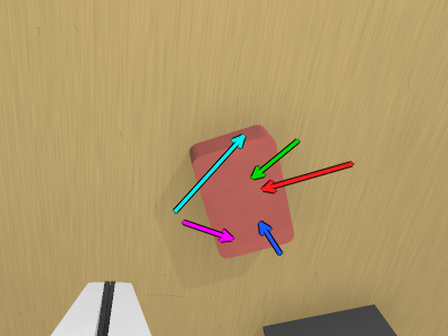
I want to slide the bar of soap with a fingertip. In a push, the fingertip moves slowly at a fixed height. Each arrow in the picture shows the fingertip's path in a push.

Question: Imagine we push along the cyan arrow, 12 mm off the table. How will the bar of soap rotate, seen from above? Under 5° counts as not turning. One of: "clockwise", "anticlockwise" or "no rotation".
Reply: clockwise
